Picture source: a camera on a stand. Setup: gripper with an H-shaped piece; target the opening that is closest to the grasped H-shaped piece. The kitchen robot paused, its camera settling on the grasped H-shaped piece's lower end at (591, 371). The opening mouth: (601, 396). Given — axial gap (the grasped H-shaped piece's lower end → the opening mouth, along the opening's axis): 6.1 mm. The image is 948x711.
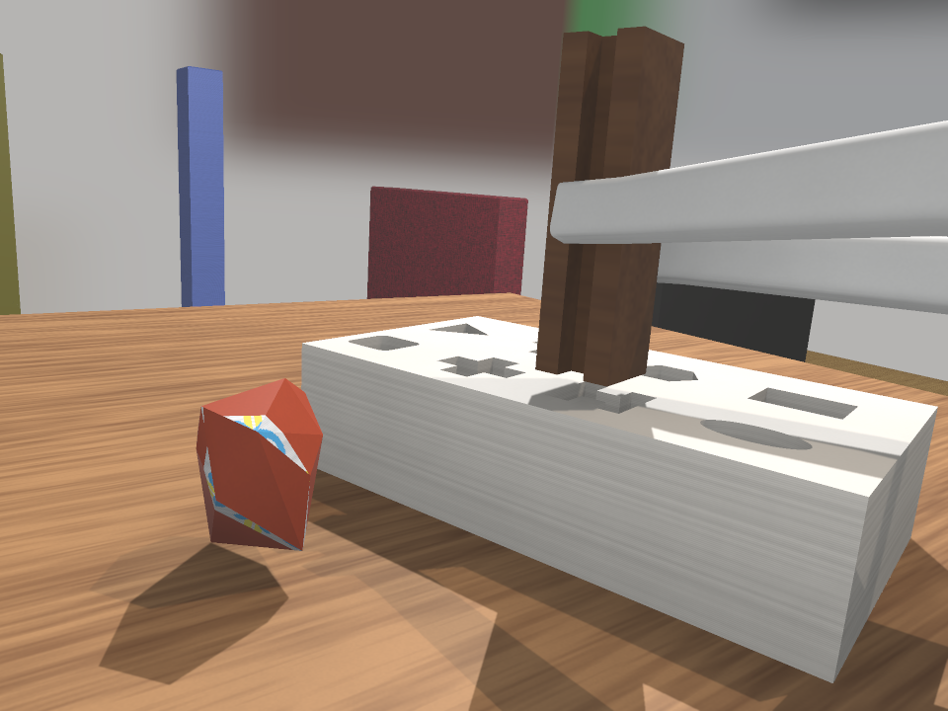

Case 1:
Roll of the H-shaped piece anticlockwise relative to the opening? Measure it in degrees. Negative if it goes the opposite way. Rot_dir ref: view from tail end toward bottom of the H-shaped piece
0
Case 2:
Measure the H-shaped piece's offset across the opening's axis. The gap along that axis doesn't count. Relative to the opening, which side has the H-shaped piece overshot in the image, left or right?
Left
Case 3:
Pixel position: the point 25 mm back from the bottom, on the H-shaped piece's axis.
(600, 281)
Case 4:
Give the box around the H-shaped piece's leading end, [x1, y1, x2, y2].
[535, 359, 645, 385]
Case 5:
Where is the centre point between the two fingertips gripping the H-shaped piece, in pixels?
(596, 235)
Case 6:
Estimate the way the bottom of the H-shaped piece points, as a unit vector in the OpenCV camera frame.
[-0.06, 0.97, 0.22]
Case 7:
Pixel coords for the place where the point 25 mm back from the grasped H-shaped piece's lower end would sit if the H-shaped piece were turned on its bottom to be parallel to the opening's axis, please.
(600, 281)
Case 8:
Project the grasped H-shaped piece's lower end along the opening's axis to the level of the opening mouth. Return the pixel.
(588, 393)
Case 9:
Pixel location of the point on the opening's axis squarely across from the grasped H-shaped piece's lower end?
(603, 374)
